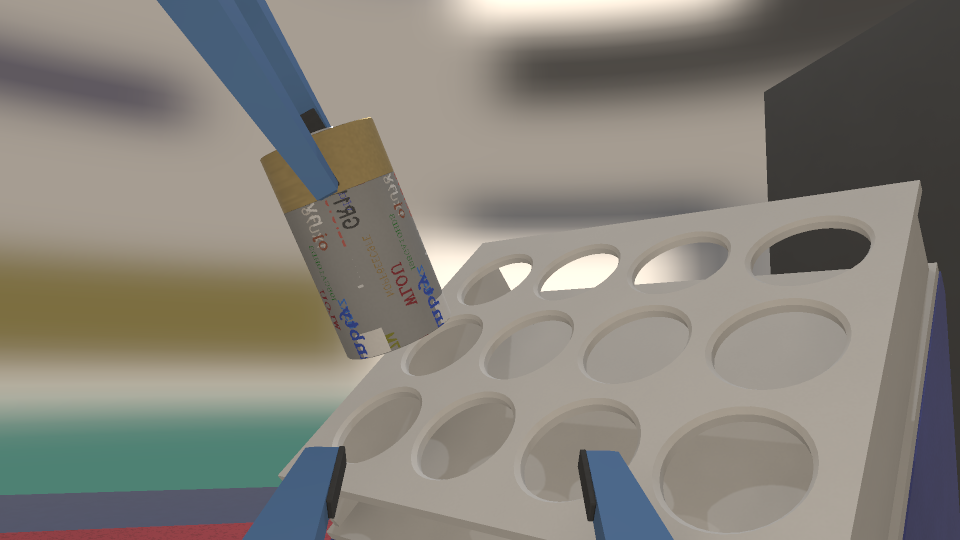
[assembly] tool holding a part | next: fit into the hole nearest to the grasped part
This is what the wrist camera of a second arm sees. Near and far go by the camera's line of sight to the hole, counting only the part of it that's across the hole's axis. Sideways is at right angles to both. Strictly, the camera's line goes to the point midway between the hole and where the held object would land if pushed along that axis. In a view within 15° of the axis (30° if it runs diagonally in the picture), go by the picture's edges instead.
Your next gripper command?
Tilt the part's rear end 10° left and 11° closer to the camera, pivoting on its tip. Shift the part 1.2 mm closer to the camera. Then slide it straight in.
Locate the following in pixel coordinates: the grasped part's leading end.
[399, 334]
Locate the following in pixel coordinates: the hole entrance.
[462, 433]
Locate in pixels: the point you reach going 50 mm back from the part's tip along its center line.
[332, 175]
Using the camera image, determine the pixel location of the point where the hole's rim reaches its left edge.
[416, 465]
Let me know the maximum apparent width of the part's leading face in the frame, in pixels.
112 px
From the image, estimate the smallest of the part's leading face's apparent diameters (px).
25 px
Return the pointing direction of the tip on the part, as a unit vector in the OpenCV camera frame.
[0.35, 0.91, 0.20]
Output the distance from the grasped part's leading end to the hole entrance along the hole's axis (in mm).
40.6 mm
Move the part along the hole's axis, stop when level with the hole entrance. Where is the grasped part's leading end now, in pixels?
[463, 430]
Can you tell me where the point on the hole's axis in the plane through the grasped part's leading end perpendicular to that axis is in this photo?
[398, 337]
